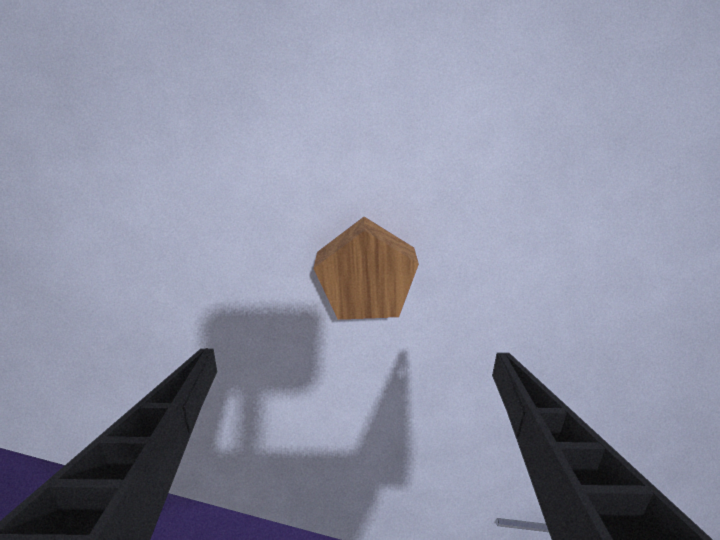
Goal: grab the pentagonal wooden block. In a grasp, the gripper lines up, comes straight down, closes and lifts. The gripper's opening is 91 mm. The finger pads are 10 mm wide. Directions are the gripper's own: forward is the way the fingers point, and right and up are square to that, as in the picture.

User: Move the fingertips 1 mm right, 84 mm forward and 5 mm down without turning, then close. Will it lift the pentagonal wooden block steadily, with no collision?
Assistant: Yes
